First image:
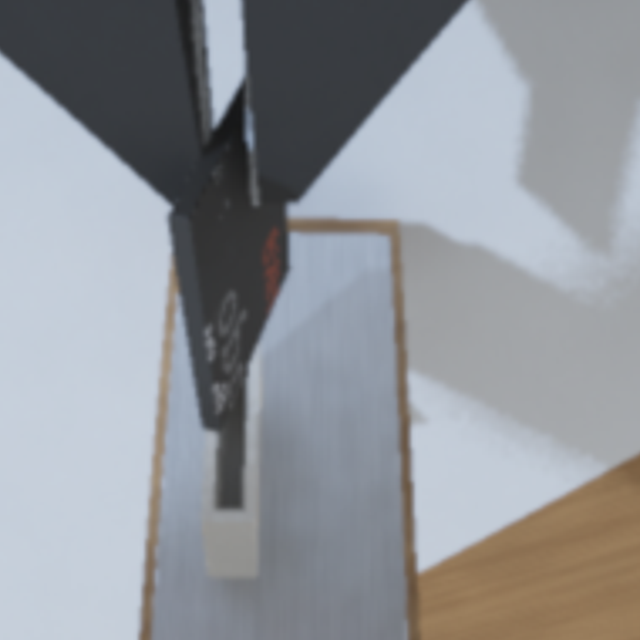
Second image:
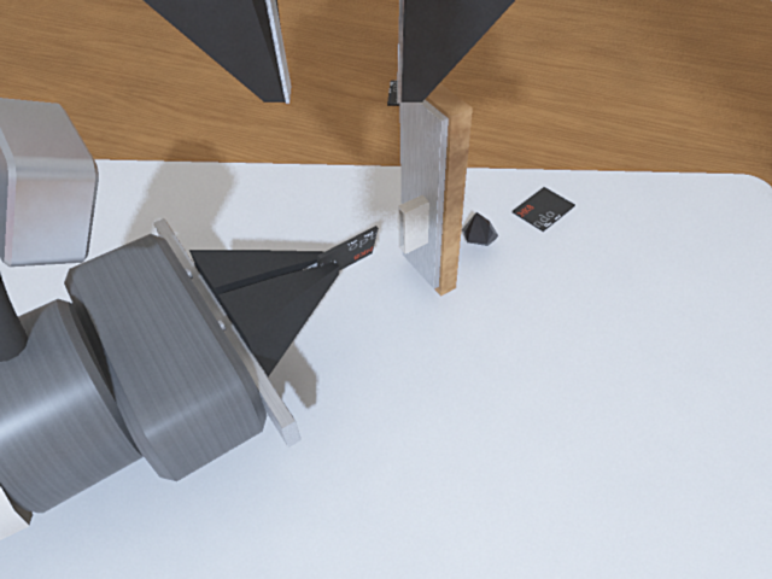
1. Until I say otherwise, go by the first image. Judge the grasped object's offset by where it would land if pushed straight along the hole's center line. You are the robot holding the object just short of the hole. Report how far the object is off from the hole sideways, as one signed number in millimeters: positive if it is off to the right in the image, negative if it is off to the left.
+2.2 mm
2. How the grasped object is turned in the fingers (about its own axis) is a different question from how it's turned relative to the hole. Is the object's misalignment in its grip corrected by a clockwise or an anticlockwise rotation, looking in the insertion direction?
Anticlockwise
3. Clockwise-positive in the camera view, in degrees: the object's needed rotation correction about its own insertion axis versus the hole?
-17°
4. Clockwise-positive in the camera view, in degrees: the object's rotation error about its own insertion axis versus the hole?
17°
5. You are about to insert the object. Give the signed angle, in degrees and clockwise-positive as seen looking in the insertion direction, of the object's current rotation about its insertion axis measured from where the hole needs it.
+17°
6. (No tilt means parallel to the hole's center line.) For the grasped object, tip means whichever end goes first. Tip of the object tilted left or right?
Right
